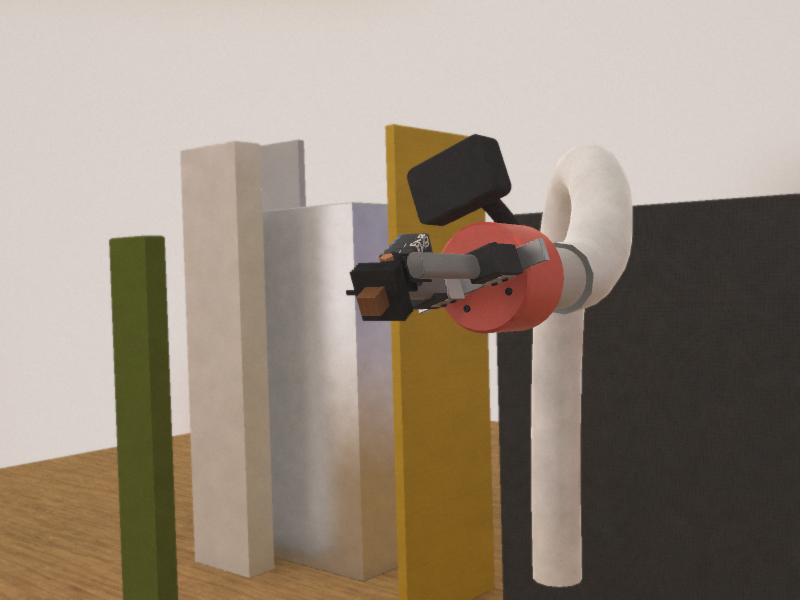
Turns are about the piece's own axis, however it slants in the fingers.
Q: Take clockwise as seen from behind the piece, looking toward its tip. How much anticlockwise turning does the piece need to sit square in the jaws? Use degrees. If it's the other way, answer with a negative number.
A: -21
